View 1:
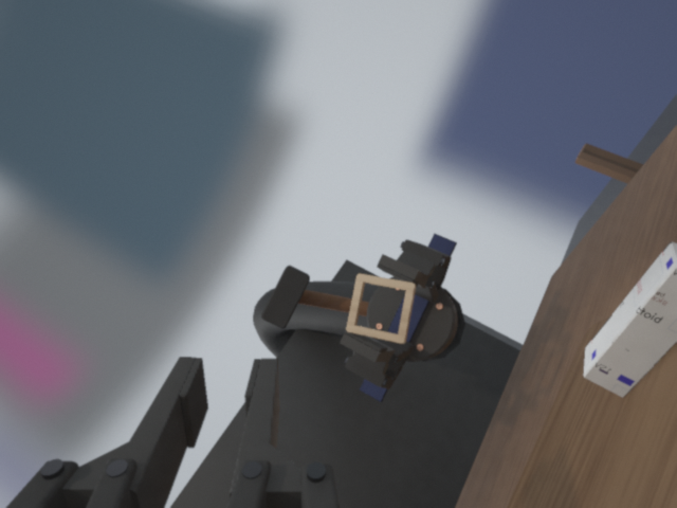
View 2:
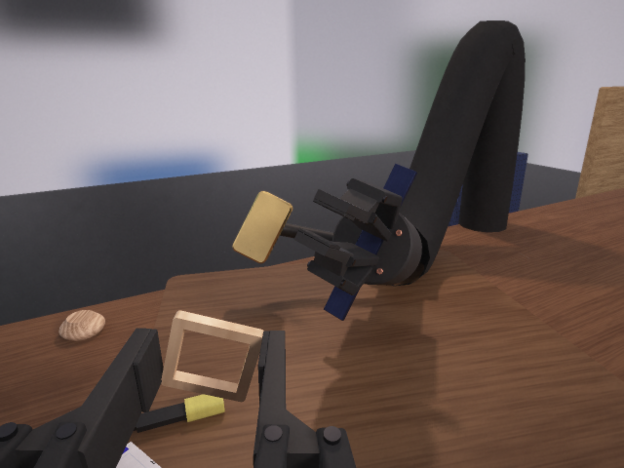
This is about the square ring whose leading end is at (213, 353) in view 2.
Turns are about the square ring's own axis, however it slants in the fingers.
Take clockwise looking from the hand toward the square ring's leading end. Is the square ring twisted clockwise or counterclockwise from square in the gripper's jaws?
Clockwise
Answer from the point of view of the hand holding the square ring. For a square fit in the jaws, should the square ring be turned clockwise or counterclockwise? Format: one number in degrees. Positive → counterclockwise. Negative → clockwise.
15.1
